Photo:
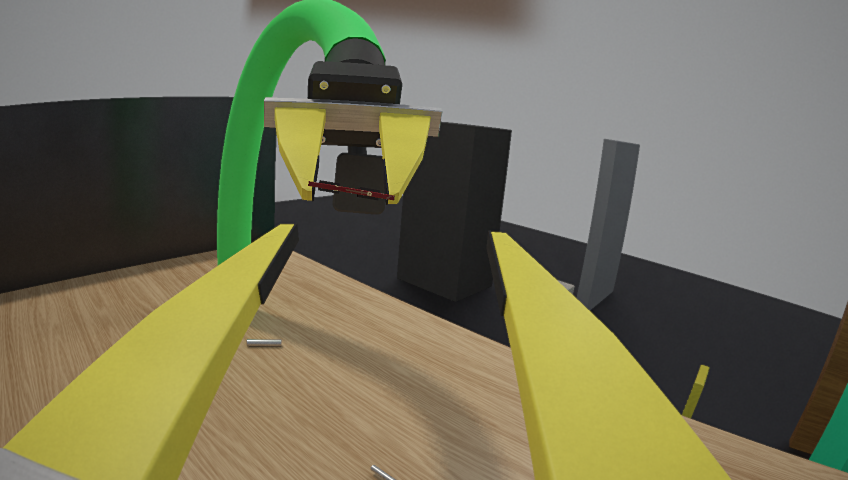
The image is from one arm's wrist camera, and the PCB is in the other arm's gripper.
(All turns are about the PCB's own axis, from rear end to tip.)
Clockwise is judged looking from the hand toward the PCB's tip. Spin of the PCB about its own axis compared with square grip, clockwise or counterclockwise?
Counterclockwise
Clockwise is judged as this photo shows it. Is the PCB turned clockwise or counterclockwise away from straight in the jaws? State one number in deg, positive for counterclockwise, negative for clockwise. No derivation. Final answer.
-7
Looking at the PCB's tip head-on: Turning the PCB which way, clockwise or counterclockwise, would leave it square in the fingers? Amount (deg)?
7 degrees counterclockwise
